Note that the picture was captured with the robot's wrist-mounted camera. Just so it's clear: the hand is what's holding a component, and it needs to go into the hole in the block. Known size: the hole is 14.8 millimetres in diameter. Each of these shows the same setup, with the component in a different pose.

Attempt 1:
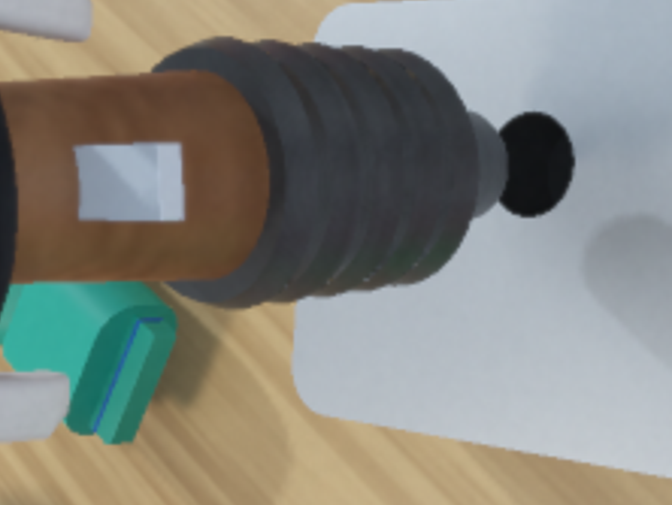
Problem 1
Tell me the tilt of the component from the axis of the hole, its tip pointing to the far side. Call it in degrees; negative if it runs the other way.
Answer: -2
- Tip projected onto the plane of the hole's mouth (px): (514, 171)

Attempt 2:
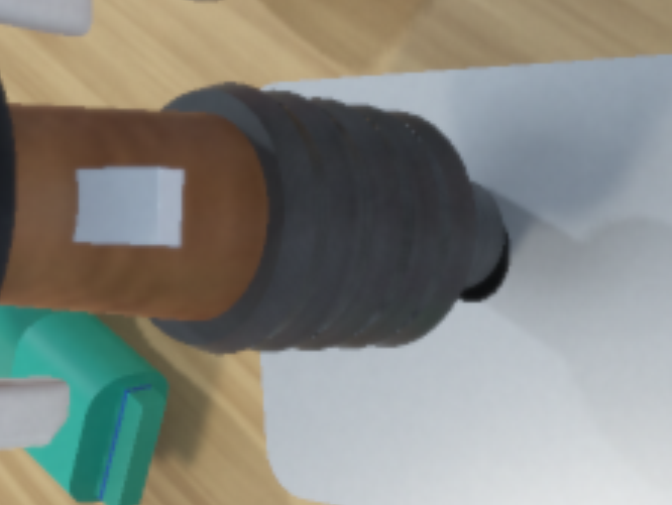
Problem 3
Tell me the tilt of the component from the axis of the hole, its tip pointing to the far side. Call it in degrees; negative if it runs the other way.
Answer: 1
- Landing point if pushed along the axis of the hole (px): (469, 233)

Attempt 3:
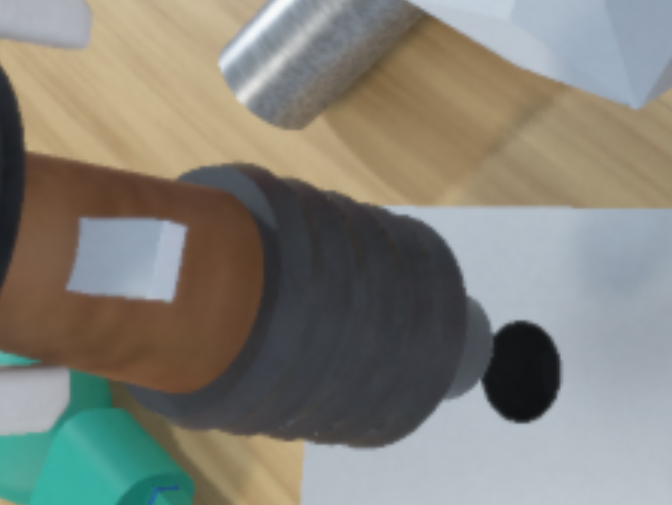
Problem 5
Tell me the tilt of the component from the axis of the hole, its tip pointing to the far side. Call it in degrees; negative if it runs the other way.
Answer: 1
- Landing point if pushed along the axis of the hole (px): (529, 347)

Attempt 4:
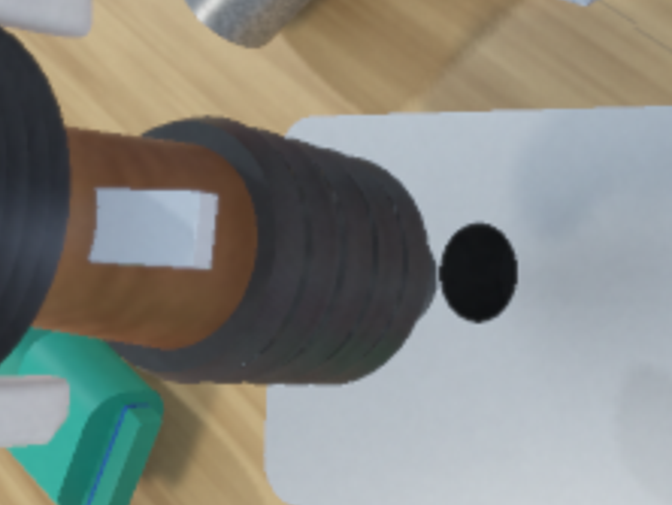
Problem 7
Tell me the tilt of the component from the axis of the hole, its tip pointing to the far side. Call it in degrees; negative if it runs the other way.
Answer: 10
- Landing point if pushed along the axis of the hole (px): (470, 281)

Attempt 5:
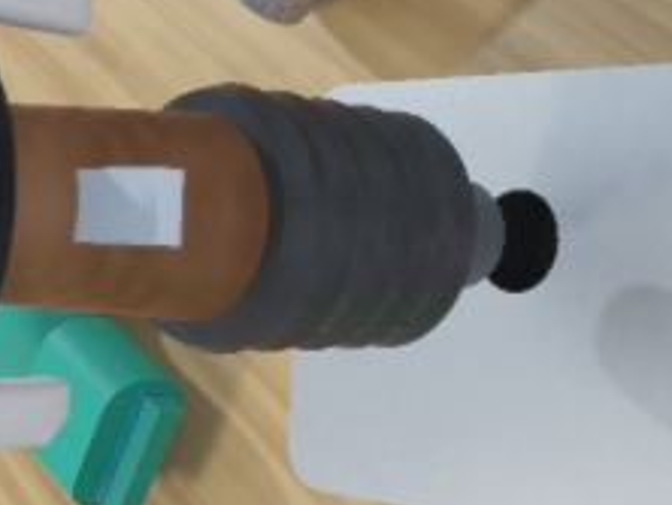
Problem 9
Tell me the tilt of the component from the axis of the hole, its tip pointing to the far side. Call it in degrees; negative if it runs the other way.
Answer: 0
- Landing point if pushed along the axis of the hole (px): (515, 240)

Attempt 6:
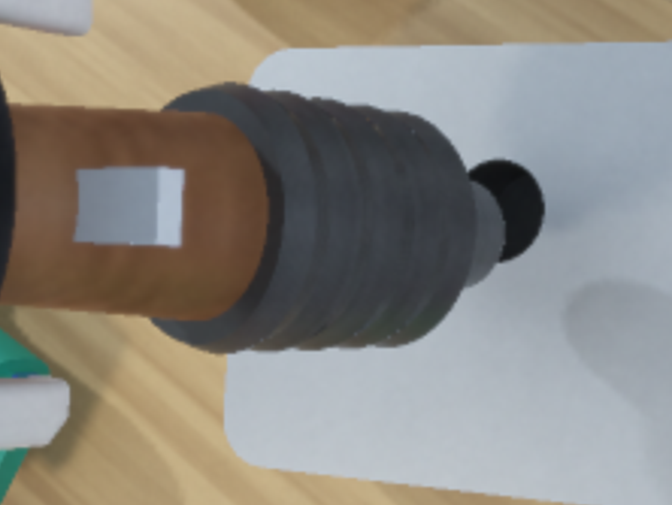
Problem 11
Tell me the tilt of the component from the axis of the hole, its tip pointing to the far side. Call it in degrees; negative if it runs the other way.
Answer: -14
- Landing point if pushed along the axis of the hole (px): (497, 240)

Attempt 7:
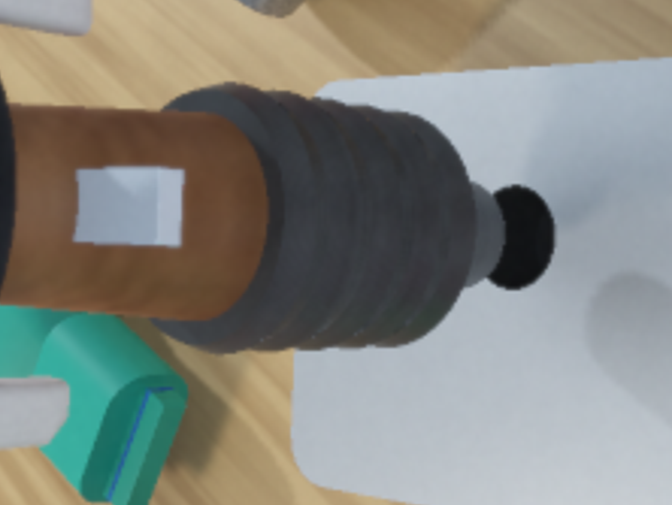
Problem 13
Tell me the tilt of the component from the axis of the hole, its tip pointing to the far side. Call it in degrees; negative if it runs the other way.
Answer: 0
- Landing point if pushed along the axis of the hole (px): (513, 237)
